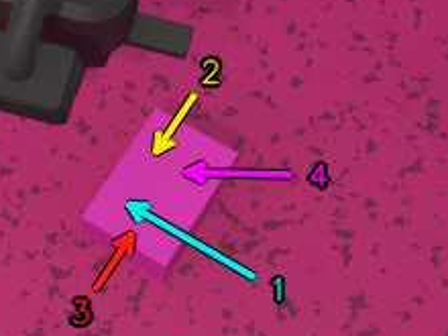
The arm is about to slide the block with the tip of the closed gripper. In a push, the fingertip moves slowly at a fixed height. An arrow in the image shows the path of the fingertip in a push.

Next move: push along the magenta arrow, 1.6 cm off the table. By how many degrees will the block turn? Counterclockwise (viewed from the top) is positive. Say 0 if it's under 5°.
24
